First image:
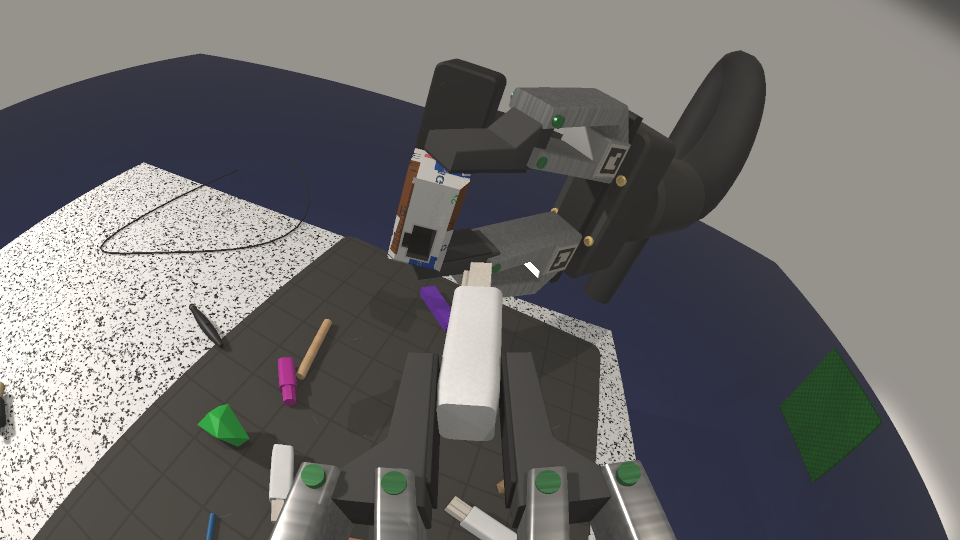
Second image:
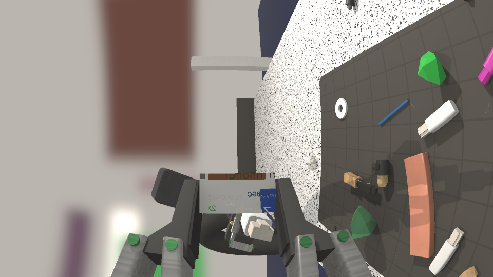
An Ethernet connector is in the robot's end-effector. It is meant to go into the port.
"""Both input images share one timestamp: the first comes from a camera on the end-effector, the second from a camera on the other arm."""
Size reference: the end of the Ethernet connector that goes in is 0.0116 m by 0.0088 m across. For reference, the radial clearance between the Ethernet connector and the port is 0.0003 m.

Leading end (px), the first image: (481, 277)
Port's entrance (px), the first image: (421, 243)
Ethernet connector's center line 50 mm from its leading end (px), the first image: (468, 403)
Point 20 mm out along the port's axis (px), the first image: (413, 285)
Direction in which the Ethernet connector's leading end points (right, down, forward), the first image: [0.06, -0.55, 0.83]
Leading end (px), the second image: (262, 234)
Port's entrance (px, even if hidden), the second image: (250, 194)
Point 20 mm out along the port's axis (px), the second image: (248, 195)
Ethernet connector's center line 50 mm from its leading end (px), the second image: (251, 217)
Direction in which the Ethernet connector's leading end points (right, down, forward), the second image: [0.09, -0.20, -0.98]
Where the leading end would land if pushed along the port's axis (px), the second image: (262, 234)
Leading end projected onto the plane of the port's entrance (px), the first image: (481, 274)
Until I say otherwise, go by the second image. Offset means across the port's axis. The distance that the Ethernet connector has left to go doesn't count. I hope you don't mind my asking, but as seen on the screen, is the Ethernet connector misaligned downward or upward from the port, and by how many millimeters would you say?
Downward, 21.3 mm
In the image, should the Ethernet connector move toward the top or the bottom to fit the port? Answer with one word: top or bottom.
top
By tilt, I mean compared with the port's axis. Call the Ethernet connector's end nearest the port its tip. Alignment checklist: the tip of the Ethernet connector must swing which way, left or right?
left
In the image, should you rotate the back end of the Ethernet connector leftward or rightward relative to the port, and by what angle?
Rightward, 3°
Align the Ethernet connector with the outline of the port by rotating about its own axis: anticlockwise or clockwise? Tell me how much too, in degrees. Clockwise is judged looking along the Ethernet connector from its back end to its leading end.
Clockwise, 17 degrees
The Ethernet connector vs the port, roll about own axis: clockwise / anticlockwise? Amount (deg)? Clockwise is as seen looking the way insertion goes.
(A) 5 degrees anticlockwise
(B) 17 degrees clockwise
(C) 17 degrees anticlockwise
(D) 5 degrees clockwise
C
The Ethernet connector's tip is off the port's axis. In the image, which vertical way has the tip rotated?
Down
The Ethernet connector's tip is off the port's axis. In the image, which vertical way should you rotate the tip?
Up
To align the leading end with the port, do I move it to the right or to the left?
Left
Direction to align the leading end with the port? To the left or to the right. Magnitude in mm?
Left, 6.6 mm
